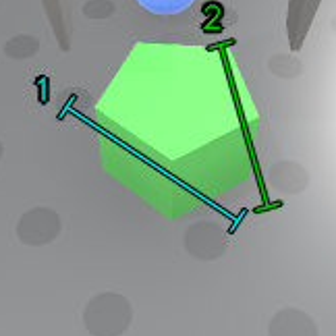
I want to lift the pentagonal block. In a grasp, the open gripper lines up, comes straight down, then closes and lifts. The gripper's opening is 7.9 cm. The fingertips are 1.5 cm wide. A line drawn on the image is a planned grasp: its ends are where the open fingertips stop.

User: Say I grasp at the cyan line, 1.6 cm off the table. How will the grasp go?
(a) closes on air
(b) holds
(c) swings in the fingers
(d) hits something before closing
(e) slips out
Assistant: b
